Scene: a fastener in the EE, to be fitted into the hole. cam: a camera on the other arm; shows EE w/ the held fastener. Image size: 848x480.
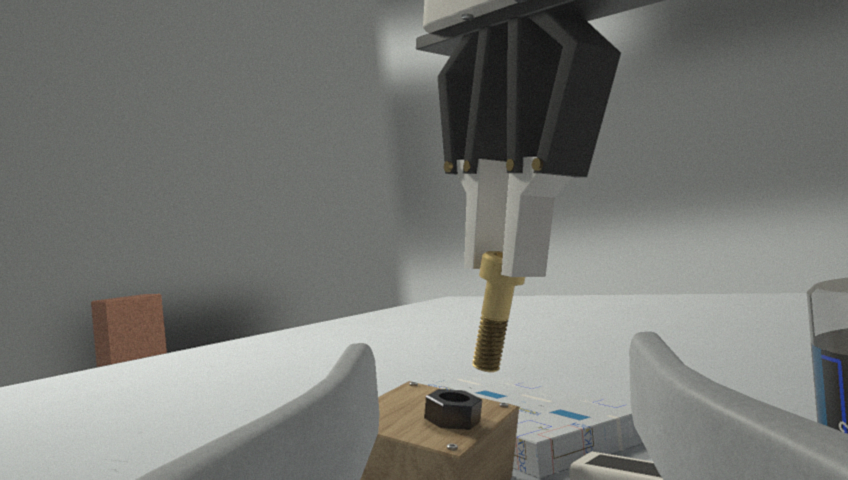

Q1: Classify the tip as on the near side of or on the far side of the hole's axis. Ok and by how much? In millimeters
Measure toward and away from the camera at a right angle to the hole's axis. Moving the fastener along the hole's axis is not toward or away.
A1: 9.7 mm to the far side
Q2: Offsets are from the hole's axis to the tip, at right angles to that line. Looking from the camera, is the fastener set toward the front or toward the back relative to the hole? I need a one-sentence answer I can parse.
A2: It is set toward the back.
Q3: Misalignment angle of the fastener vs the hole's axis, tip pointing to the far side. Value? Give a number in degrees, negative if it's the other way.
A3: 5.9
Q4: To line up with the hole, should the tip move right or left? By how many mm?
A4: 11.6 mm left
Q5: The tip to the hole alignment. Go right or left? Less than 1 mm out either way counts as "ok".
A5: left
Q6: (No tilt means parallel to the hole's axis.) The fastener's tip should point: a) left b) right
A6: b
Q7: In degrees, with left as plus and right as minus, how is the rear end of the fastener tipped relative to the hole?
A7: -4.2°
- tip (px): (485, 367)
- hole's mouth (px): (454, 397)
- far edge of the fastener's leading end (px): (486, 362)
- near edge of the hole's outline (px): (453, 402)
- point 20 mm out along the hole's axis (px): (459, 348)
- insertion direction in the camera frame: [-0.09, 0.99, 0.09]
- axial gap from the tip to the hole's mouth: 11.2 mm
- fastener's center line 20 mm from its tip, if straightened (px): (490, 320)
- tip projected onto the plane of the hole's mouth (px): (483, 393)
